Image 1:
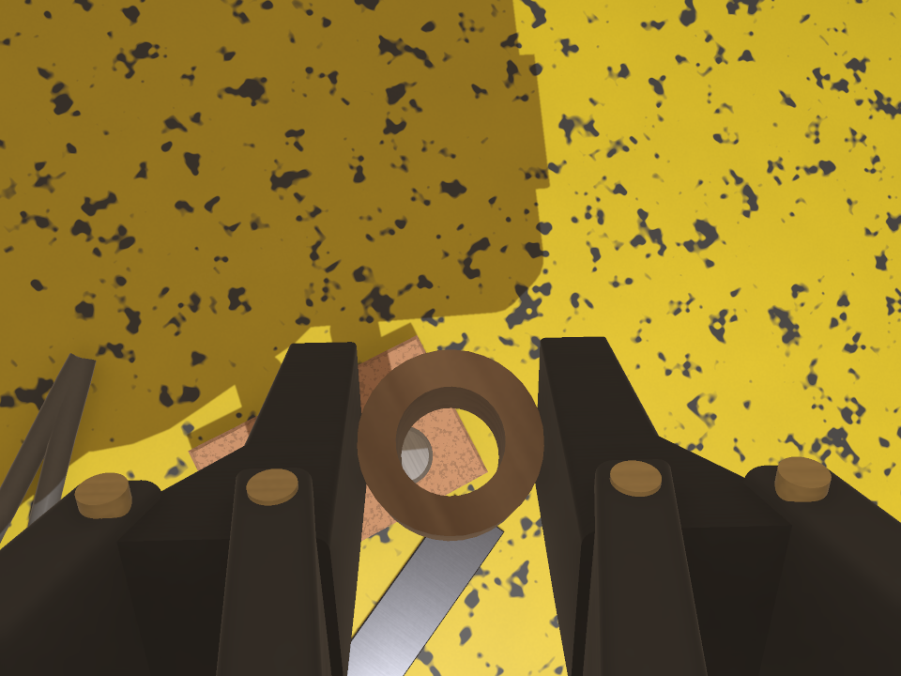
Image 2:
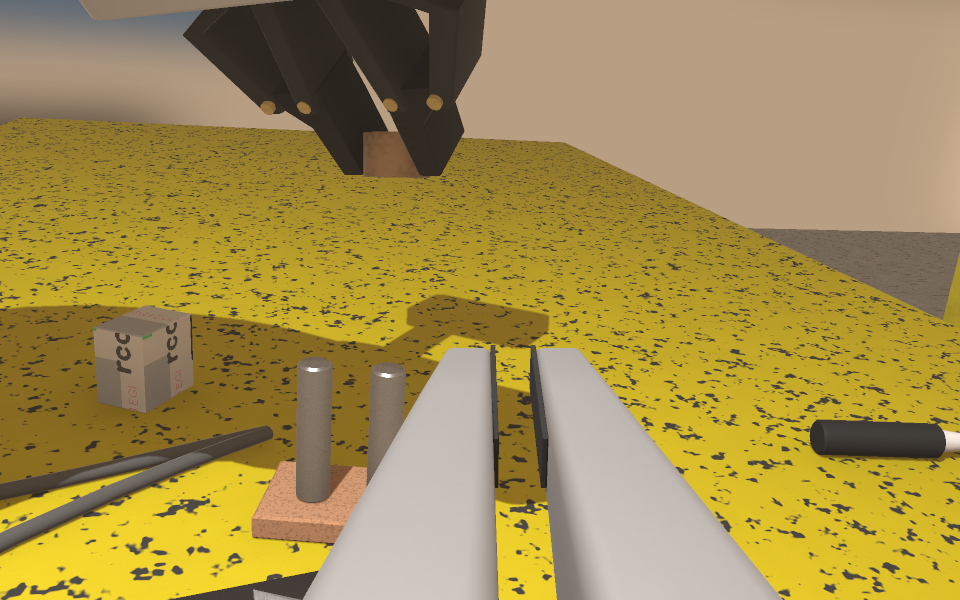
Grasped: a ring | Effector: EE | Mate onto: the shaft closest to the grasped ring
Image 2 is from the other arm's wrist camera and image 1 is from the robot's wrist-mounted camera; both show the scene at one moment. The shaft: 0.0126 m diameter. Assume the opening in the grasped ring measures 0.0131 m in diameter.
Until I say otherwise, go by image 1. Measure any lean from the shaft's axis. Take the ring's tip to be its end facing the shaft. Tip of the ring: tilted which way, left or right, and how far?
7.8° to the right
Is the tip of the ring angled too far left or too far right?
Too far right
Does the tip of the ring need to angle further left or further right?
Further left
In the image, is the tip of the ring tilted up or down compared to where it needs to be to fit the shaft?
down
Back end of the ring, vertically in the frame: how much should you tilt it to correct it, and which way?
7.5°, down
